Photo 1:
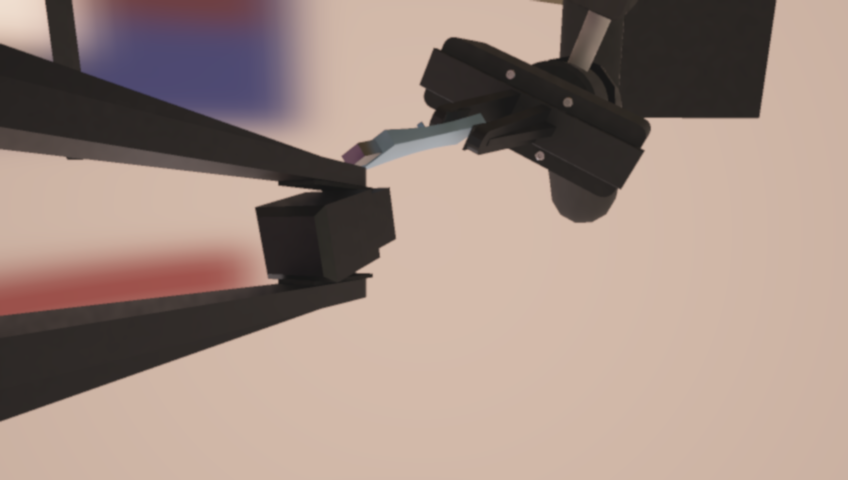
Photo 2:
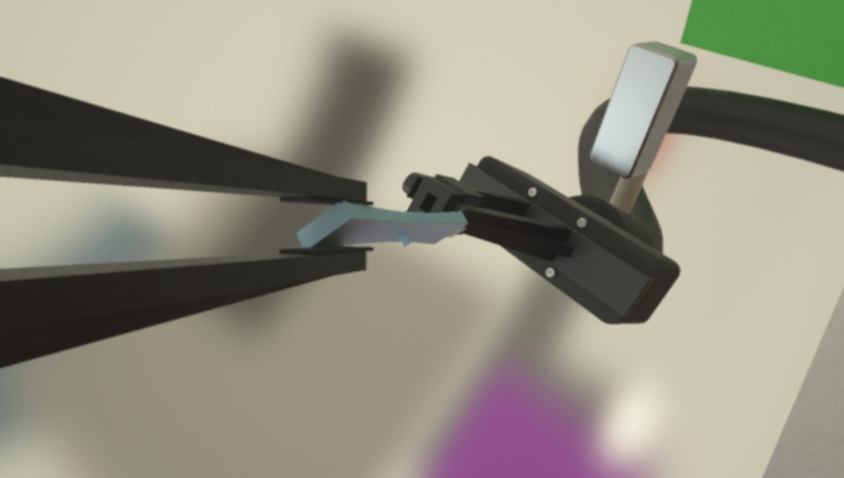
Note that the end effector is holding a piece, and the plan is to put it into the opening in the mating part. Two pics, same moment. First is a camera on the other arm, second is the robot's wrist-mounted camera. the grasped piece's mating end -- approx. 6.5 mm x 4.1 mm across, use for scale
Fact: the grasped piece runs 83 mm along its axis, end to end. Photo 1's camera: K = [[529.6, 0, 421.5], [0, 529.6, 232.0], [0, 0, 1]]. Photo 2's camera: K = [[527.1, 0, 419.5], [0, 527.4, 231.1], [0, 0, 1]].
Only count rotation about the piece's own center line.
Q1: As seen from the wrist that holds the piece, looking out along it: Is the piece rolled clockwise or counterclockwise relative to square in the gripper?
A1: Counterclockwise
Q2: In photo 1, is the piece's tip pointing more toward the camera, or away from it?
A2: Toward
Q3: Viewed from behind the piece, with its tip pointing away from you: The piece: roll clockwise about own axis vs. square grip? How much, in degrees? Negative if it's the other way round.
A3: -31
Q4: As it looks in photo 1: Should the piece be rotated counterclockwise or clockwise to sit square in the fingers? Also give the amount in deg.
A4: 31° counterclockwise
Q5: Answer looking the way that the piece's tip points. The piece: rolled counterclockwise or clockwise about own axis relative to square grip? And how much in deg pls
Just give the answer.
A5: 31° counterclockwise
